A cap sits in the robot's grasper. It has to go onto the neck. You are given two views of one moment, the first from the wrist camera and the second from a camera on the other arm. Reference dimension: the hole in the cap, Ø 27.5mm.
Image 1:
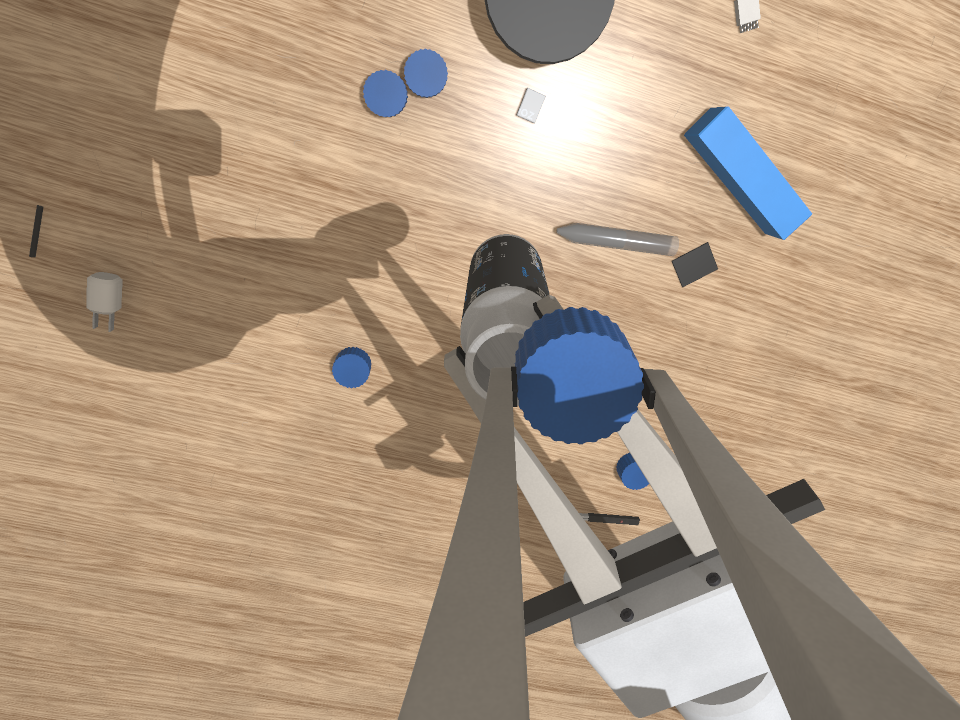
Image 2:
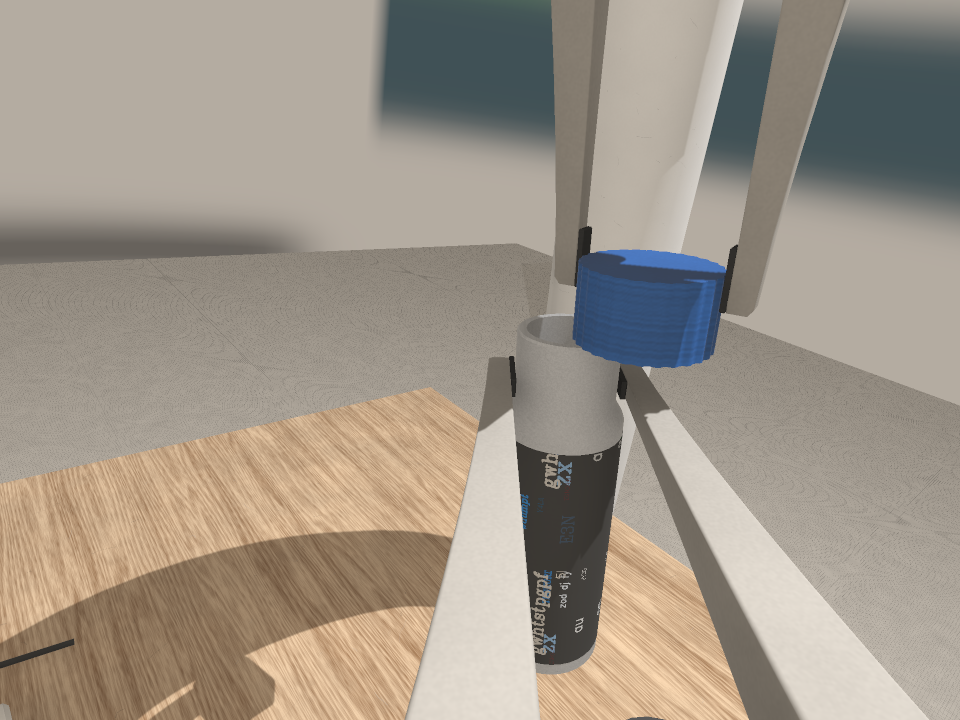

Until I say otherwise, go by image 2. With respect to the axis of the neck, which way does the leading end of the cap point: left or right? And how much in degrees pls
0°
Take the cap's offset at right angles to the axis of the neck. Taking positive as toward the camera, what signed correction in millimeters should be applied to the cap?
-3.9 mm
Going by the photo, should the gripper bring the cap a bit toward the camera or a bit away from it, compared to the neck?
A bit away from the camera, 3.9 mm.
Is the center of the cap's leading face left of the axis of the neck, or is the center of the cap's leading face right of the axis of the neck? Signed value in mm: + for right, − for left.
17.5
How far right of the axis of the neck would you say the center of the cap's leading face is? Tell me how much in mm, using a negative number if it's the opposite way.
17.5
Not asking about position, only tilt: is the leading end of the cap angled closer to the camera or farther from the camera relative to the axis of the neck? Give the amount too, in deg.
0°
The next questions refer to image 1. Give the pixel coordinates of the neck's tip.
(510, 367)
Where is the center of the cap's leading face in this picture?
(571, 360)
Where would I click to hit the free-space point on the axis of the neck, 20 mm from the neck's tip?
(511, 399)
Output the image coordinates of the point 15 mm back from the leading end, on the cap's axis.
(578, 384)
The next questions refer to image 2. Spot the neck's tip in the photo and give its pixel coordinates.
(569, 329)
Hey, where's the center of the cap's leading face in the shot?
(641, 340)
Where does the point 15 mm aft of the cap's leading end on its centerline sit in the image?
(649, 280)
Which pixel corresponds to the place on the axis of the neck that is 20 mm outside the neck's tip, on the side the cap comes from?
(576, 250)
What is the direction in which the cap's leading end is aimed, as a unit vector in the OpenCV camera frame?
[-0.02, 0.92, 0.38]
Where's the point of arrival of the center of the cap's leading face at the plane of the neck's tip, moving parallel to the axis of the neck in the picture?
(641, 341)
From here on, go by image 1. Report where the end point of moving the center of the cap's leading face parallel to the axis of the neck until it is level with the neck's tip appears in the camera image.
(571, 360)
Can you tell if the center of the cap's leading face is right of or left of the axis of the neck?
Right
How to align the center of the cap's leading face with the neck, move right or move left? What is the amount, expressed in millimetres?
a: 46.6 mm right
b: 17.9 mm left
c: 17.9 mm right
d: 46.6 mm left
b
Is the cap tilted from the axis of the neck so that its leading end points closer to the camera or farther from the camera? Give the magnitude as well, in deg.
0°
